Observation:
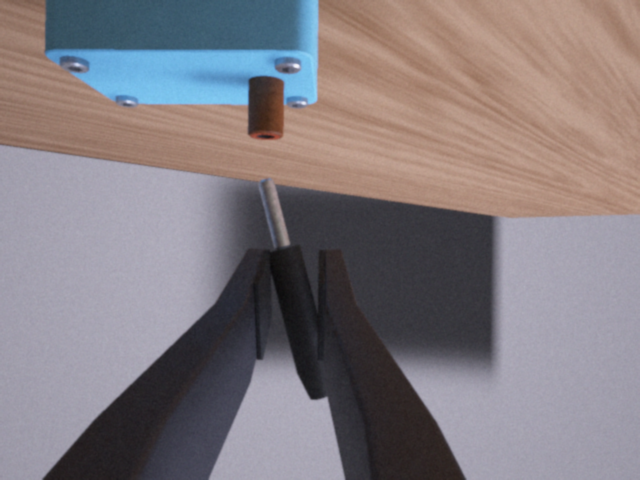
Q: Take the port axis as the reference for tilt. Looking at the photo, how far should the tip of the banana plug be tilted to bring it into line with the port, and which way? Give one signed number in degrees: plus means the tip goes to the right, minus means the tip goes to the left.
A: 15°
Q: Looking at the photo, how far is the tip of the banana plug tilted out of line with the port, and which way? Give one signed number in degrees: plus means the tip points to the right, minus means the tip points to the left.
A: -15°
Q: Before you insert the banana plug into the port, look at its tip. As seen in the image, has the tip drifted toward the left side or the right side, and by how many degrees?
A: The left side, 15 degrees
